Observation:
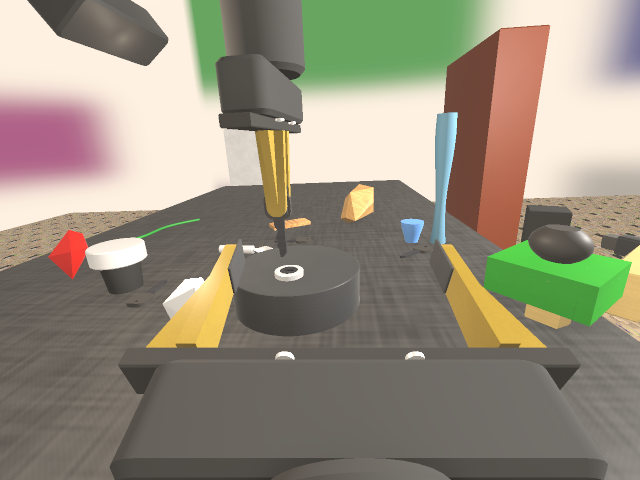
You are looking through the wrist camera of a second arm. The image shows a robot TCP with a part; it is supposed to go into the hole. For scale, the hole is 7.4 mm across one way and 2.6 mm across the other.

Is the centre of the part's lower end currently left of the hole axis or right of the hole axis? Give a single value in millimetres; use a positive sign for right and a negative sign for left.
-3.7
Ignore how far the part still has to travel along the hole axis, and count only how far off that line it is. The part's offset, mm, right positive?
-3.7 mm
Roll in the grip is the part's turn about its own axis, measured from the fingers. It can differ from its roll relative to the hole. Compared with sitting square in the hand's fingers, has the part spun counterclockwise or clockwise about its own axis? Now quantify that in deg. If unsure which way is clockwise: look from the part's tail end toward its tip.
Can't tell exactly from this view: somewhere between 12° clockwise and 35° counterclockwise. A closer look or another angle would help.
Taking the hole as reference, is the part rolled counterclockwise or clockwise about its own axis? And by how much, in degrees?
Unclear from this view: somewhere between 9° clockwise and 37° counterclockwise. A closer look or another angle would help.
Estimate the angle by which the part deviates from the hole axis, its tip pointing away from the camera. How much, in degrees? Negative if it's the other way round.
2
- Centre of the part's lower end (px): (282, 256)
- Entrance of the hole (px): (288, 270)
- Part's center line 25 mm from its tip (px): (279, 222)
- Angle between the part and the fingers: 2°
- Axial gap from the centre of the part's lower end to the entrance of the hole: 11.1 mm
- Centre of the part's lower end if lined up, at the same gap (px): (287, 255)
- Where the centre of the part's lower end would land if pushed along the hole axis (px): (283, 270)
